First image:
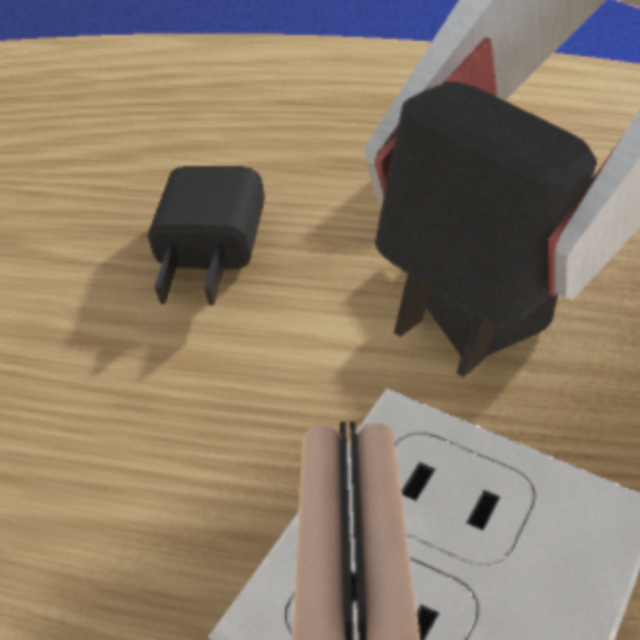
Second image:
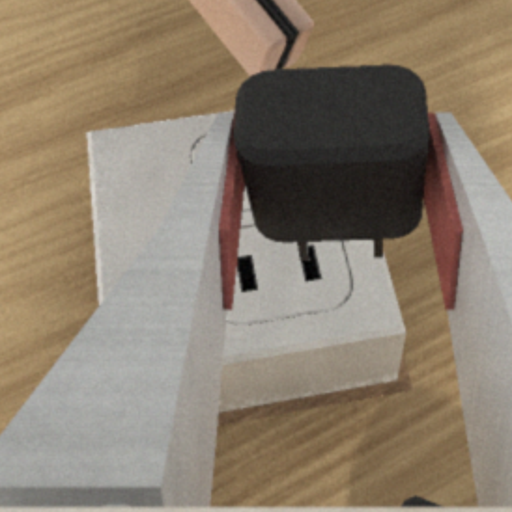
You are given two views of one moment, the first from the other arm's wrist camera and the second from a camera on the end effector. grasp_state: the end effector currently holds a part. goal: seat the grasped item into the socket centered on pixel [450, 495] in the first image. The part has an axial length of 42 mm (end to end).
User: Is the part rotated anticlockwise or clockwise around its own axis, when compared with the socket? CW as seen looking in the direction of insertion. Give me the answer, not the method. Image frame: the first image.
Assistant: clockwise
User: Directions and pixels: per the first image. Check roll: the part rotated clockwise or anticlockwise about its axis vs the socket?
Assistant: clockwise
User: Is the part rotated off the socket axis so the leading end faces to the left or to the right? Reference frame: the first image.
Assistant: left
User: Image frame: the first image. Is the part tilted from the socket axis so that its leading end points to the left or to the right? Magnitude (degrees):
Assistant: 6 degrees left
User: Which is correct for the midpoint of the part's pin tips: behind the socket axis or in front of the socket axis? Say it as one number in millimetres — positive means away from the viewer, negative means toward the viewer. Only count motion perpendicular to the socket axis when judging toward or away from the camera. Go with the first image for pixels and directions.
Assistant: +12.6
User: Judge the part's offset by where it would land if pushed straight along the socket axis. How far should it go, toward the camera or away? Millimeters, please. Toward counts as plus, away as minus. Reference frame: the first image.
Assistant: +12.6 mm
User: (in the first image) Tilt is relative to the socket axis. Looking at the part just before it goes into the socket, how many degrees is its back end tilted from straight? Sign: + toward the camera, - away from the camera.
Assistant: -3°
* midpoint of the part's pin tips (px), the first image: [438, 347]
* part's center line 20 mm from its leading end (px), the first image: [466, 250]
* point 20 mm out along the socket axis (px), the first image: [466, 421]
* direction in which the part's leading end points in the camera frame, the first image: [-0.15, 0.71, 0.69]
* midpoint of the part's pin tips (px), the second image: [340, 243]
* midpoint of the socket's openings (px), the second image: [278, 268]
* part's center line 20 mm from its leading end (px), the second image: [336, 186]
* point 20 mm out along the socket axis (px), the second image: [275, 212]
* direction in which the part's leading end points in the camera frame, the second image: [0.07, 0.52, 0.85]
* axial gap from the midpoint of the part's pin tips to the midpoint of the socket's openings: 22.5 mm
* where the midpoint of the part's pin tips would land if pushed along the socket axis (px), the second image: [337, 305]
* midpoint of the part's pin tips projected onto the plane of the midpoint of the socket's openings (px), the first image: [425, 434]
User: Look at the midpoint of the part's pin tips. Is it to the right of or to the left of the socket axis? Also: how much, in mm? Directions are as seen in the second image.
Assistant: 11.6 mm right
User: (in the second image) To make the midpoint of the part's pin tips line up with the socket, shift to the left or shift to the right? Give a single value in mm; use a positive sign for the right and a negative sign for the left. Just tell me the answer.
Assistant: -11.6
